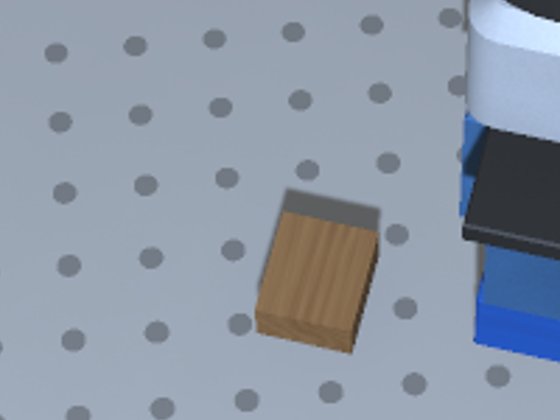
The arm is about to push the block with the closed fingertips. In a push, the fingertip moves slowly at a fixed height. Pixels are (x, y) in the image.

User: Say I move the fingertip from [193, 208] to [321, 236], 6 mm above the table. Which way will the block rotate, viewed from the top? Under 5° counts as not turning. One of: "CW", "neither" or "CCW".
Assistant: CW
